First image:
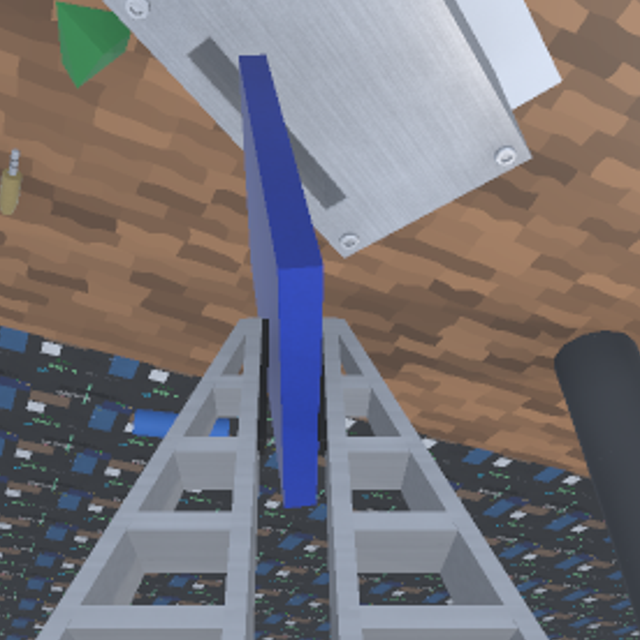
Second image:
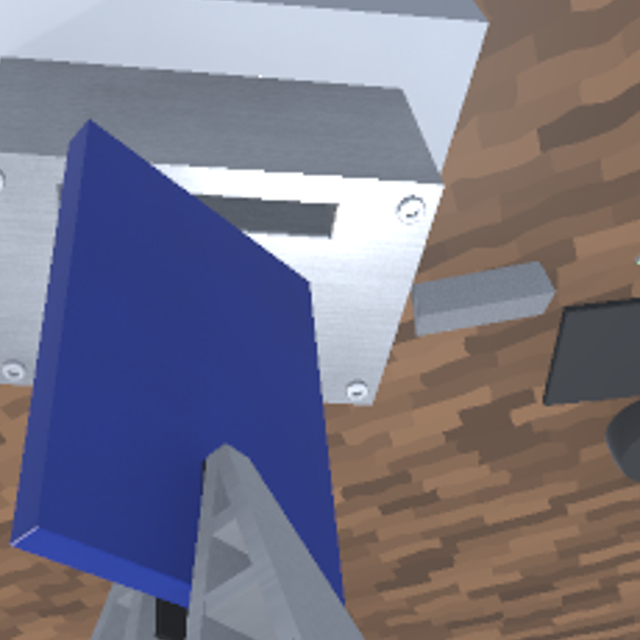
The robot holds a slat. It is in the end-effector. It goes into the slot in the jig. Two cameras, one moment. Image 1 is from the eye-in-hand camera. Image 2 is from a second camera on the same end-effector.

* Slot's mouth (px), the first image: (274, 133)
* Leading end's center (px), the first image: (257, 168)
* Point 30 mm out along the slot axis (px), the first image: (271, 204)
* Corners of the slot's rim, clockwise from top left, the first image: (186, 56), (209, 37), (346, 198), (325, 210)
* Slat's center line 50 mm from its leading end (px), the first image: (279, 291)
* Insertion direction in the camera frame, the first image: [0.00, -0.74, 0.68]
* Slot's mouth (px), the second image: (197, 211)
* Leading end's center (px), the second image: (200, 217)
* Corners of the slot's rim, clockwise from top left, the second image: (58, 185), (337, 205), (330, 237), (59, 218)
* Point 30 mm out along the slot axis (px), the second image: (198, 295)
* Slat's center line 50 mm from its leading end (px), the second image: (200, 424)
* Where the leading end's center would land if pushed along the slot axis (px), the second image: (199, 189)
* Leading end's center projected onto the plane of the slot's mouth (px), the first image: (258, 143)
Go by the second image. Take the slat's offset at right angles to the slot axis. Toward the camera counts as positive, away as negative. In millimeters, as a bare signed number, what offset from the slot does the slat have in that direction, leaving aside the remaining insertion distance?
5.1
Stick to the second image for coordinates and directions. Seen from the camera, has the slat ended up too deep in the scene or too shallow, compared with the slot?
Too shallow
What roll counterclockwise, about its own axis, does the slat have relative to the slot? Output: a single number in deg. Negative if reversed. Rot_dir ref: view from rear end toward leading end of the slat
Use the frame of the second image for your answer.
-37.0
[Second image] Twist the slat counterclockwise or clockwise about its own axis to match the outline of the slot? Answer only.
Counterclockwise
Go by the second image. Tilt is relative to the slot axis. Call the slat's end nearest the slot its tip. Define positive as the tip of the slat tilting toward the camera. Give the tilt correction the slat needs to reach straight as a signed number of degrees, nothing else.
-9.5
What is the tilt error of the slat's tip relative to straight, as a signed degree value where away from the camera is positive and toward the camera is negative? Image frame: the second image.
-9.5°
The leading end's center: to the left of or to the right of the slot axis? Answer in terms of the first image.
Left
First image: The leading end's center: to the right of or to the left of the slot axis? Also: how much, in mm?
Left, 3.8 mm
